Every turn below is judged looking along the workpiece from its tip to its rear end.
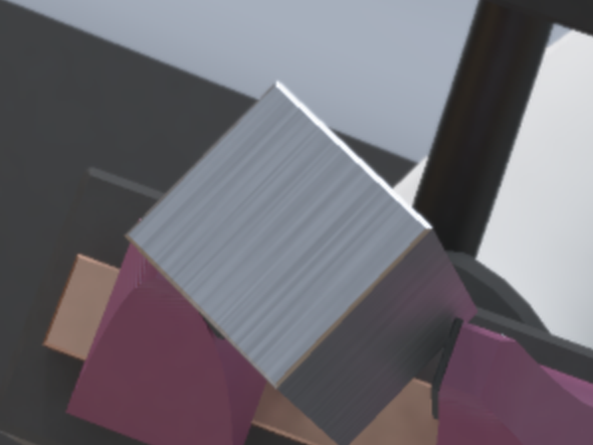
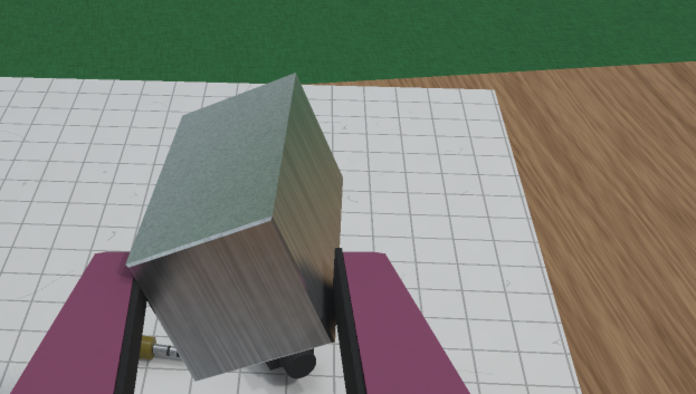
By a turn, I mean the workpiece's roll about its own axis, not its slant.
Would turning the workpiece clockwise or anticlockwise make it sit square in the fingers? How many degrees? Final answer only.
Anticlockwise, 25 degrees
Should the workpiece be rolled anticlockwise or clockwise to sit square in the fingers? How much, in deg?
Anticlockwise, 25 degrees
